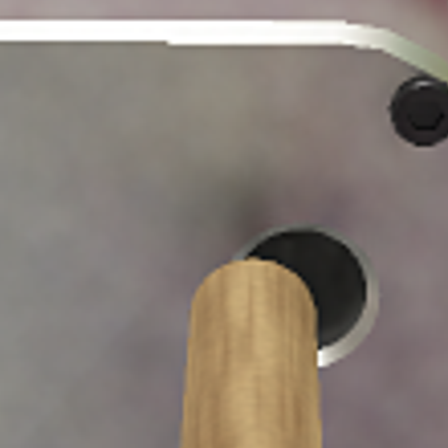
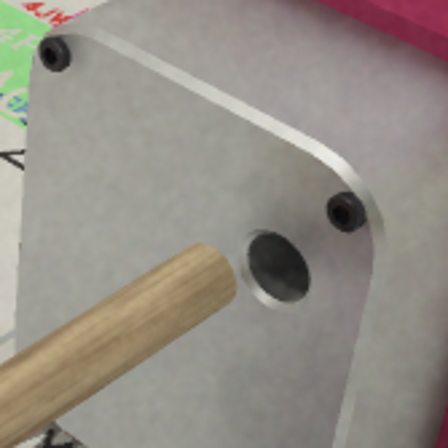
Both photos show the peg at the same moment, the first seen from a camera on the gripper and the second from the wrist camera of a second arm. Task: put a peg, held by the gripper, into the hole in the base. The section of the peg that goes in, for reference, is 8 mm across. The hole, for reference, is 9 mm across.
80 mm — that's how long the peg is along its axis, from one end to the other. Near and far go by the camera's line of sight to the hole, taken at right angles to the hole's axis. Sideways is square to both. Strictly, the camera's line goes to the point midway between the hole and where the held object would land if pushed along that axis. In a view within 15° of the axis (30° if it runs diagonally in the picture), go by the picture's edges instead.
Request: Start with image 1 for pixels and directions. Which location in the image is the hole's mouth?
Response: [300, 296]

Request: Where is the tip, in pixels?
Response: [252, 317]

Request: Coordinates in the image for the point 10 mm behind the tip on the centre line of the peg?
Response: [251, 382]

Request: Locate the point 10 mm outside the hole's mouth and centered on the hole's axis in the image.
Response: [303, 356]

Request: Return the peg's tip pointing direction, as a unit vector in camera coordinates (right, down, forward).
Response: [0.01, -0.41, 0.91]

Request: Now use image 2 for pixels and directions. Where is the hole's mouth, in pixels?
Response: [273, 271]

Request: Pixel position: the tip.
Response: [209, 274]

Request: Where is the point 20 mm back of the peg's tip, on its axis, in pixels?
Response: [89, 352]

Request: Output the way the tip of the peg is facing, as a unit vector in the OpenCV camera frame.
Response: [0.72, -0.42, 0.55]

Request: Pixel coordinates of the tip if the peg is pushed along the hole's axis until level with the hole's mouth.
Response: [254, 245]

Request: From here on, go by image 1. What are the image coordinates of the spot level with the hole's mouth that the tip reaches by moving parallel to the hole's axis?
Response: [253, 269]
